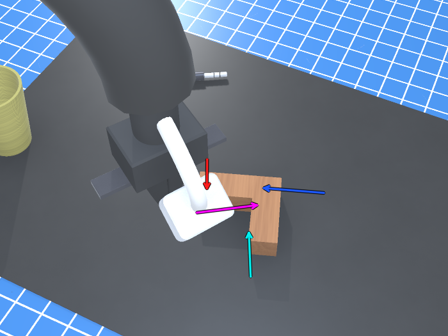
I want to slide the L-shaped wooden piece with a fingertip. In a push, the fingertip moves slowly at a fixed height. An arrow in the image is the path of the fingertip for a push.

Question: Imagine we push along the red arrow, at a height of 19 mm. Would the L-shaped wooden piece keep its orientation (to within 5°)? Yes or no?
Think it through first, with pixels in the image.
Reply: The push goes from [207, 159] to [206, 188].
In the image, it goes mostly down.
The center of mass is at [248, 205].
The push's line passes left of the center of mass.
Pushing down, left of the center of mass, turns it counterclockwise.
Answer: No
